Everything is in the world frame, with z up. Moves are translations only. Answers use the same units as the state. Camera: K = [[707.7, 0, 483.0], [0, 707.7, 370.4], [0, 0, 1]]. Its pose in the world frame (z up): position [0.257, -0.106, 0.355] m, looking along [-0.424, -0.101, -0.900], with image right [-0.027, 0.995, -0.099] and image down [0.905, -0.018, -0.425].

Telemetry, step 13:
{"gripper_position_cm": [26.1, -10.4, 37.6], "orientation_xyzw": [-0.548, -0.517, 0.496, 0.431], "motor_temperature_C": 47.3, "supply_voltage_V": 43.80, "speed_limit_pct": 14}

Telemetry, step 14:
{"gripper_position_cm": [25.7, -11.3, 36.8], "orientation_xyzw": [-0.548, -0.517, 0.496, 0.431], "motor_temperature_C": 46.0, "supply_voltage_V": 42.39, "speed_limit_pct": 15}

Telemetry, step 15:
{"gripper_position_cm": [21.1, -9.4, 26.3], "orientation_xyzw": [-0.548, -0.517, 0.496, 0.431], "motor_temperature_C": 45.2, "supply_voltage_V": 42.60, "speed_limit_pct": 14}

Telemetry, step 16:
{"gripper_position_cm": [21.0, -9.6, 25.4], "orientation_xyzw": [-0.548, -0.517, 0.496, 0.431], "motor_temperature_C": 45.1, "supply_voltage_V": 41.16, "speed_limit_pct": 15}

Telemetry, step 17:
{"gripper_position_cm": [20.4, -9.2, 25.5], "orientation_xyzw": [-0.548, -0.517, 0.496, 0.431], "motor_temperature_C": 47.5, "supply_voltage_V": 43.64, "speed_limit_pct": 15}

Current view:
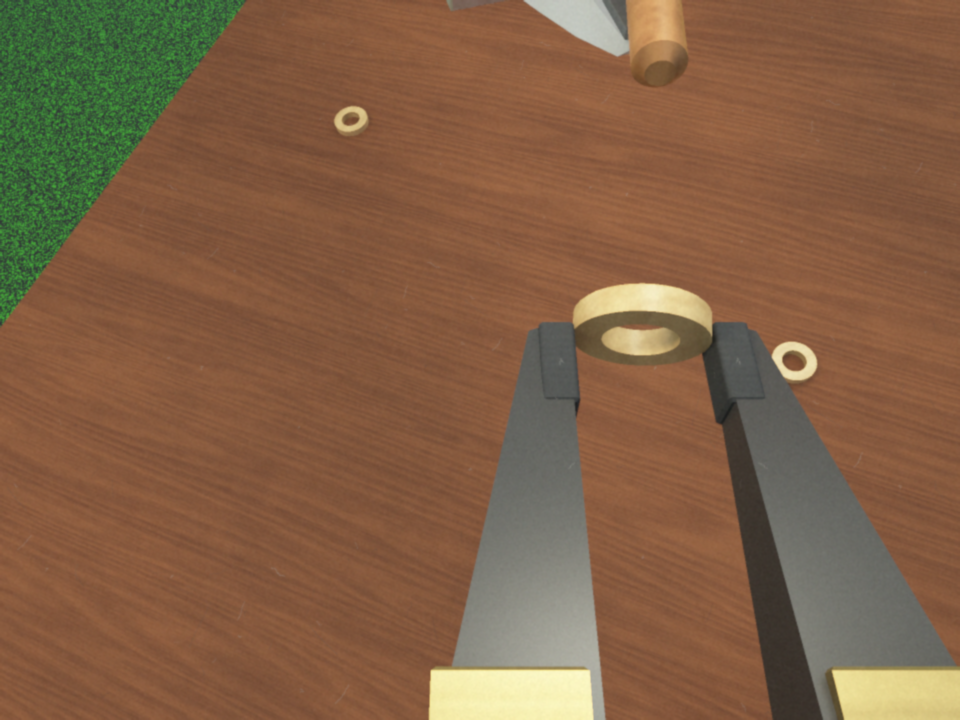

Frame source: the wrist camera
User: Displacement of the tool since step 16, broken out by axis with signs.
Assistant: [-0.6, 0.4, 0.1]

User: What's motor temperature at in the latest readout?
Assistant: 47.5 C

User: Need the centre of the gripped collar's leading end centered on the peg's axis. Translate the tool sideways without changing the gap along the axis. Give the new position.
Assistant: [20.3, -9.1, 28.1]
